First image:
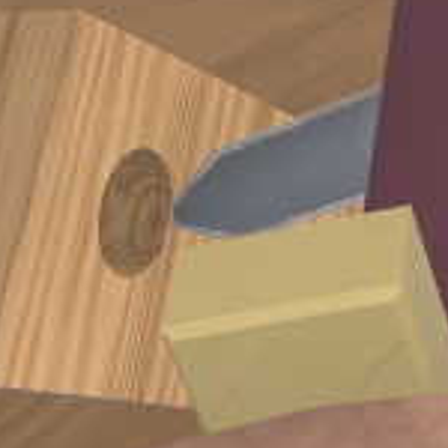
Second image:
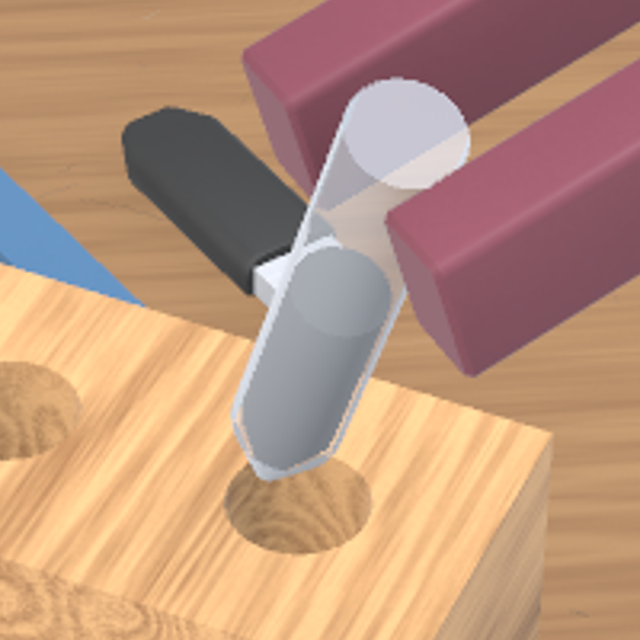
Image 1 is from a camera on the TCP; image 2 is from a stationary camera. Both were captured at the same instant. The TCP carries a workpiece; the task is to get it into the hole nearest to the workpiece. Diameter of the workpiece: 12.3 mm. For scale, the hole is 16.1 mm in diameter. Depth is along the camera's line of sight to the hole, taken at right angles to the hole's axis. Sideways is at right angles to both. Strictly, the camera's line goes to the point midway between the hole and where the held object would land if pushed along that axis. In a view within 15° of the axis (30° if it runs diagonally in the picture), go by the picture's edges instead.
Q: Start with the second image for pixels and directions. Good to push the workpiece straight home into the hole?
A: No. Tilt the workpiece's back end 11 degrees left and 18 degrees to the far side, pivoting on its tip. Shift the workpiece 3.3 mm right. Then push it straight in.
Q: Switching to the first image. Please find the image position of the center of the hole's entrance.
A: [136, 211]
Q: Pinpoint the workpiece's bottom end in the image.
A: [176, 214]
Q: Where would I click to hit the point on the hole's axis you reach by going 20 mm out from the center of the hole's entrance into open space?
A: [266, 215]
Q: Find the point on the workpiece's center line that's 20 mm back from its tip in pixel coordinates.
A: [280, 176]
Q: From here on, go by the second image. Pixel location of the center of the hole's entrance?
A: [298, 502]
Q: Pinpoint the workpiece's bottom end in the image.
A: [268, 468]
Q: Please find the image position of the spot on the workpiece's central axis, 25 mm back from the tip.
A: [314, 356]
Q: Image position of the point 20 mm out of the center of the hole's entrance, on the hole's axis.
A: [300, 366]
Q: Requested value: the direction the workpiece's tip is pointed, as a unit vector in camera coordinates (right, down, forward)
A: [-0.23, 0.50, 0.84]
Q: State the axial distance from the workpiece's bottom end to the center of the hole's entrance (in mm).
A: 3.9 mm
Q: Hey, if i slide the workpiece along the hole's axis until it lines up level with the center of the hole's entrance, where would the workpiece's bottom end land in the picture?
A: [267, 494]
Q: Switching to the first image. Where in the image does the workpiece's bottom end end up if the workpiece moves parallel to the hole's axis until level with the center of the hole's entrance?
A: [151, 214]
